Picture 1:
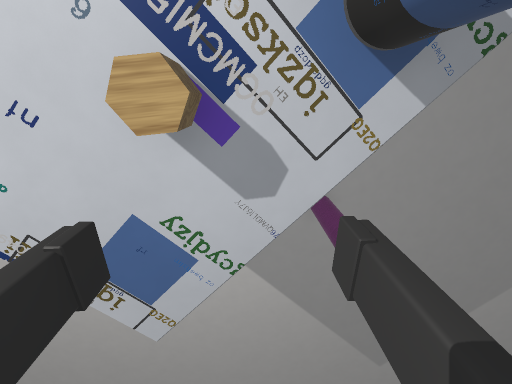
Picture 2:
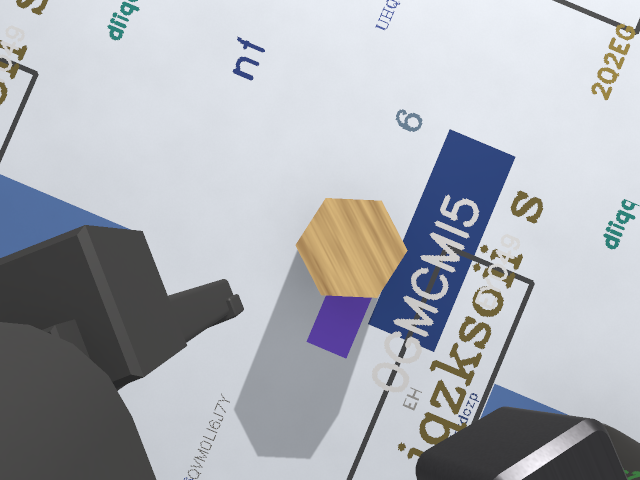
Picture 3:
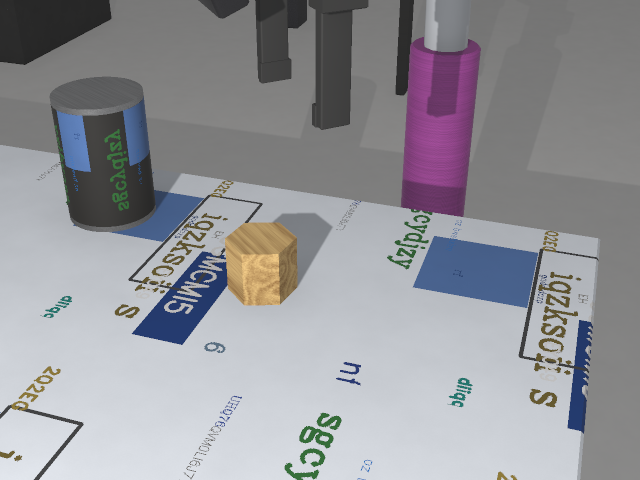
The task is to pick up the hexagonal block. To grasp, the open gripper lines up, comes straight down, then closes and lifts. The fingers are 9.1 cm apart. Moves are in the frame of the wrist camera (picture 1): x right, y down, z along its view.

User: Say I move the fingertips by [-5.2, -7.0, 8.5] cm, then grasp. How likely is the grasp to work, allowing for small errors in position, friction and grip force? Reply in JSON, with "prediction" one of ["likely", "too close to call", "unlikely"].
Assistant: {"prediction": "too close to call"}
